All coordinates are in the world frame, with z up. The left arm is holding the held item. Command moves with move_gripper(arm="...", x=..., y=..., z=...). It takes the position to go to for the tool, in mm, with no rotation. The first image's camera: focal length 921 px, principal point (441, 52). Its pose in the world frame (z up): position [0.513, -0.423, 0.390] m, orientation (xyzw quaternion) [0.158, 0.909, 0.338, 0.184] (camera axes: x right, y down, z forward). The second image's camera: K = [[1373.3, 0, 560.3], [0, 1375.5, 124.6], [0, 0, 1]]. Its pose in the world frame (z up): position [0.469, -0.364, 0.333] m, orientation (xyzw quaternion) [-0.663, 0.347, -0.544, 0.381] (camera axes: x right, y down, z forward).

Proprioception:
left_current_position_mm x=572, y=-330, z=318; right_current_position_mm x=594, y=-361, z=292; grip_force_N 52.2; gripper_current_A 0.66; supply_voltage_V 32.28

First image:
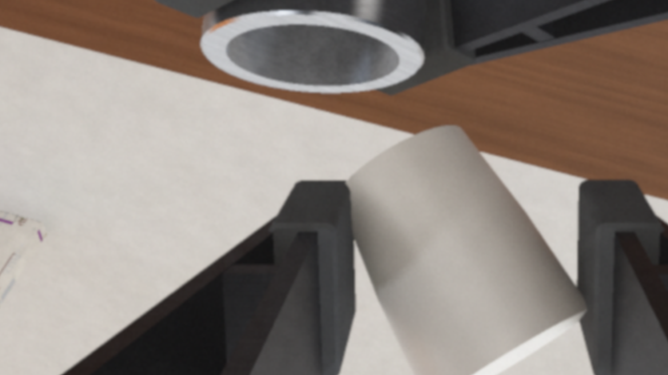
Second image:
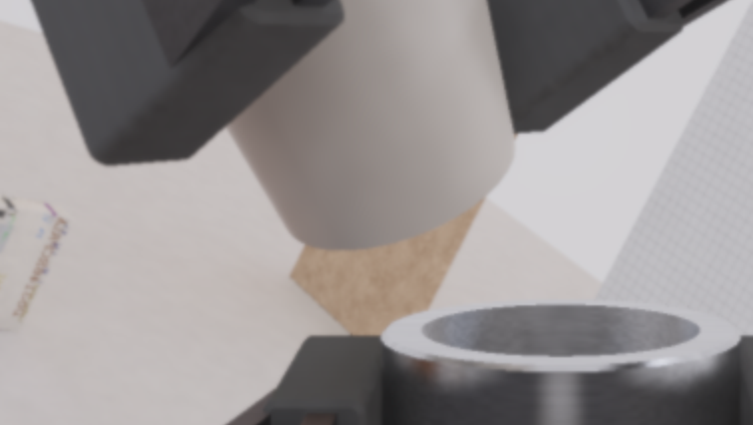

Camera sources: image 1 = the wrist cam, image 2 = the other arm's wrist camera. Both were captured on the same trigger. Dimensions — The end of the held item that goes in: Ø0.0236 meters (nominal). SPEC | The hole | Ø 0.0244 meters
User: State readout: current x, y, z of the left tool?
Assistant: x=572, y=-330, z=318
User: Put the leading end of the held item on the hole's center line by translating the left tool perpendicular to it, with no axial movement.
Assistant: move_gripper(arm="left", x=580, y=-341, z=324)
